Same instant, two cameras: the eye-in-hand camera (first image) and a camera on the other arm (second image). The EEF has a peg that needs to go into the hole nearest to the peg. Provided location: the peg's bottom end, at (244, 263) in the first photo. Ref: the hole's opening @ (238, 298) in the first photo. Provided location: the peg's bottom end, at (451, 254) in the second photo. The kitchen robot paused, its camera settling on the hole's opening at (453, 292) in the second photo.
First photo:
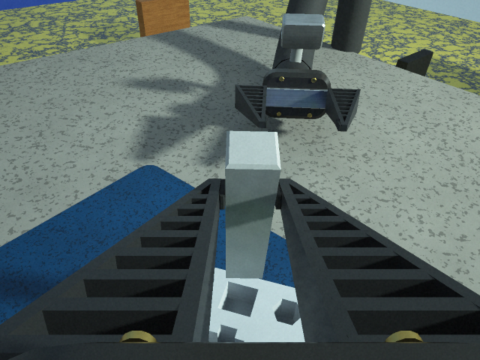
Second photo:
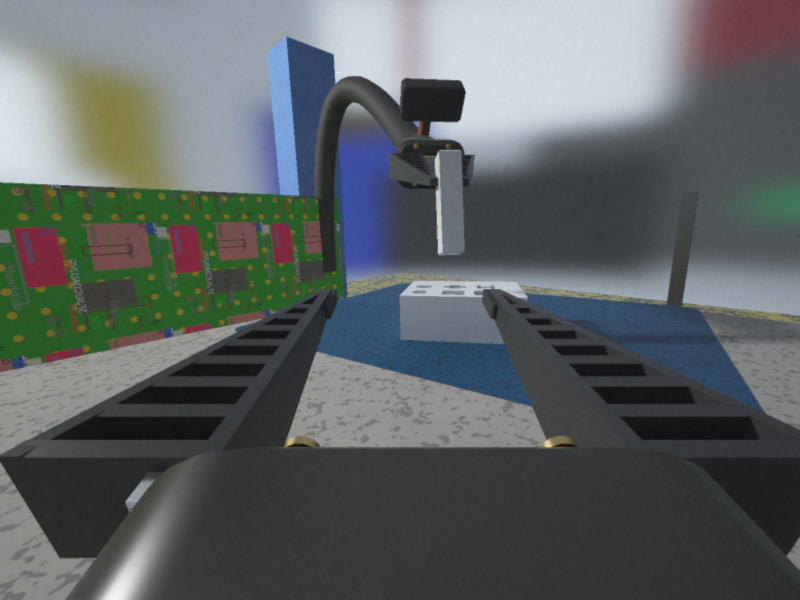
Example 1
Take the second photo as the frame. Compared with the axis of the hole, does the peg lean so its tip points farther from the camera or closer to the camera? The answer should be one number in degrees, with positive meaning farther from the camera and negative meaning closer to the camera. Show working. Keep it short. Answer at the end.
If it were straight, the peg would be seen about 85° from end-on
It's seen about 96° from end-on
Its top leans 96 - 85 = 11° farther from the camera, so its tip points closer to the camera
Final answer: -11
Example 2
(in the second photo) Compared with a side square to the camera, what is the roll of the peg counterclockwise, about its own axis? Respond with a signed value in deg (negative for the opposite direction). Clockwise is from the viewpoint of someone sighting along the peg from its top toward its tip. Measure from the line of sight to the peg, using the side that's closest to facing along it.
13
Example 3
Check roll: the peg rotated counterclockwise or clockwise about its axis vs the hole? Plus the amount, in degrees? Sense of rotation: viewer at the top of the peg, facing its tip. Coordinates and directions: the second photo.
16° counterclockwise
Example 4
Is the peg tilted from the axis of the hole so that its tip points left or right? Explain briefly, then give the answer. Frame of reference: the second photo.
Tip at (451, 254)
50 mm back along its center line: (449, 194)
If it were straight, that would be at (451, 191)
The difference has a component of 2.6 px left
At about 1.23 px/mm, that's 2.6 / 1.23 = 2.1 mm
Its top leans asin(2.1 / 50) = 2° that way, so its tip points right
Final answer: right
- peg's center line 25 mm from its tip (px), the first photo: (245, 237)
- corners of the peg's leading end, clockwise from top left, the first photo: (228, 249), (258, 249), (259, 277), (228, 277)
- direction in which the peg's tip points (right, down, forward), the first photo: [-0.03, 0.63, 0.77]
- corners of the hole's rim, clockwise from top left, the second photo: (443, 290), (464, 290), (464, 294), (441, 294)
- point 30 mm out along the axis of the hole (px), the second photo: (453, 257)
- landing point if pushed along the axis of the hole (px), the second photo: (450, 292)
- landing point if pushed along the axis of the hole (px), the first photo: (241, 299)
